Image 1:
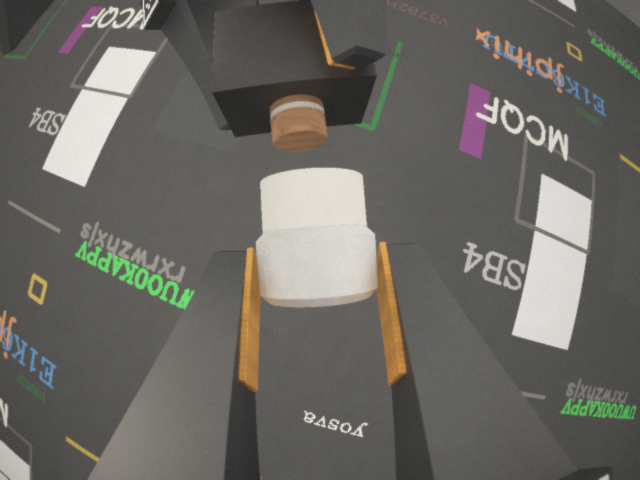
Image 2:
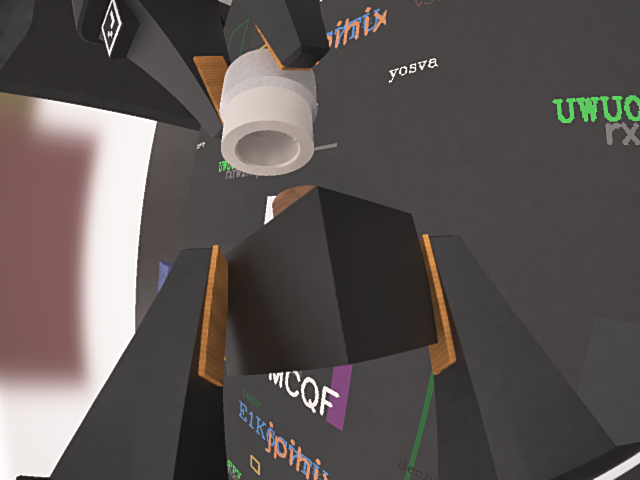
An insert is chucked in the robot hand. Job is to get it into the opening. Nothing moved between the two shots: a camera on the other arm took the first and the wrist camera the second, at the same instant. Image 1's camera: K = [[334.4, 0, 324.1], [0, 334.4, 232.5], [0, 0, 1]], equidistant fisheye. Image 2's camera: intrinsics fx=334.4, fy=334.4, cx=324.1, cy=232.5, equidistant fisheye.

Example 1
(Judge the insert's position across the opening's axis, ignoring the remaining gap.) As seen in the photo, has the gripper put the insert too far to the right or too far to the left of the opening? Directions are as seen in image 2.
It has put it too far to the right.
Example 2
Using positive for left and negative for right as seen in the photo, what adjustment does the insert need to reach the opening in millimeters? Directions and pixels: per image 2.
+7.3 mm
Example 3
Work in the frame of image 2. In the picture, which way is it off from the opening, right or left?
right
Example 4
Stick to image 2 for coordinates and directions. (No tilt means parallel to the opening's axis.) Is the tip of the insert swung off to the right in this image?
No.
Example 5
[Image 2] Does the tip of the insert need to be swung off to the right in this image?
Yes.
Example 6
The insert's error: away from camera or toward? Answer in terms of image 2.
Away from the camera.
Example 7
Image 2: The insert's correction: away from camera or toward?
Toward the camera.
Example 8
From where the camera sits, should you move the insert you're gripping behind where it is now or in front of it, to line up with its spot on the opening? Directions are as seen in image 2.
In front
